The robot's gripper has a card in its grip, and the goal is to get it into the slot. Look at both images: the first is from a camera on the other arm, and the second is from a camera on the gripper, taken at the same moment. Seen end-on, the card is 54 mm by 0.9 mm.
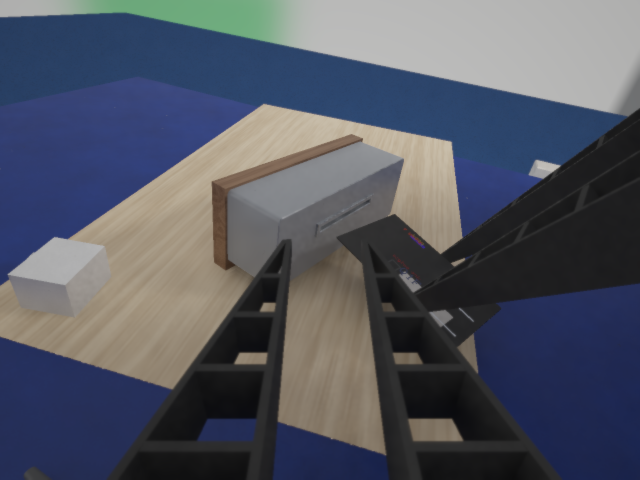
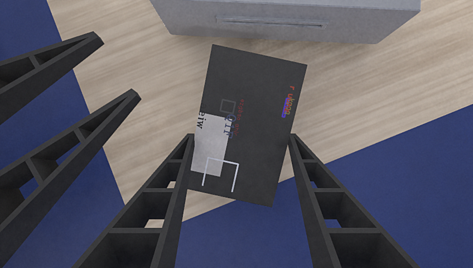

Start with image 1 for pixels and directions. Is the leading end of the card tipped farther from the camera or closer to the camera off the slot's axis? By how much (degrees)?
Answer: Farther, 1°
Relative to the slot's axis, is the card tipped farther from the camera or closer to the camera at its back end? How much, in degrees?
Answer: Closer, 1°
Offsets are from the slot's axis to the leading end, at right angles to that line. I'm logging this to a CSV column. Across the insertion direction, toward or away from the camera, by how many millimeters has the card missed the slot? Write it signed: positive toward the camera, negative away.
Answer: 6.8
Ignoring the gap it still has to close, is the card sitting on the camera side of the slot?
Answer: Yes
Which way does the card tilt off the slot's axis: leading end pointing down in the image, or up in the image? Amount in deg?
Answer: Up, 15°
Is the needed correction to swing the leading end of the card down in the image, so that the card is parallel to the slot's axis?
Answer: Yes
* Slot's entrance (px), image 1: (347, 214)
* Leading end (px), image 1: (367, 224)
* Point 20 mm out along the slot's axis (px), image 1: (373, 226)
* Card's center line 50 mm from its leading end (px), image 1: (427, 281)
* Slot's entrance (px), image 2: (271, 24)
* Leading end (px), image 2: (259, 54)
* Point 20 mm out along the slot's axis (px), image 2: (269, 59)
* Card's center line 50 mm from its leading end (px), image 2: (240, 140)
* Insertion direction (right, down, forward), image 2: [0.05, -1.00, 0.04]
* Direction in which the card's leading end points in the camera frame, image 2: [0.21, -0.96, -0.17]
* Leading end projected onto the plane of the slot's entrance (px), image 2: (261, 21)
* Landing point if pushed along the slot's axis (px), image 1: (342, 212)
